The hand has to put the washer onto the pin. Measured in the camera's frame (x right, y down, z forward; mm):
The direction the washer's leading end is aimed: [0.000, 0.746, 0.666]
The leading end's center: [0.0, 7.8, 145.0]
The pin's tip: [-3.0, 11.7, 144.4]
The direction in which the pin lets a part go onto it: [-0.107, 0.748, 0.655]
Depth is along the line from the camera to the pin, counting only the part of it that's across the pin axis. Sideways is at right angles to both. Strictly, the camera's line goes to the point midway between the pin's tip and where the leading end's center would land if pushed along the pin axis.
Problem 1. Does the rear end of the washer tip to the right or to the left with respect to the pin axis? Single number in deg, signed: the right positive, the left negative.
-6
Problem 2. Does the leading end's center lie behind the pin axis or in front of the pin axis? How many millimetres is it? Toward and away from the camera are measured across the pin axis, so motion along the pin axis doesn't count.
3.2 mm behind
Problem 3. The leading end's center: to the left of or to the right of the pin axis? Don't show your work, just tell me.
right
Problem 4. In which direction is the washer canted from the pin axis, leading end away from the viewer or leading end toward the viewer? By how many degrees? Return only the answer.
1° away
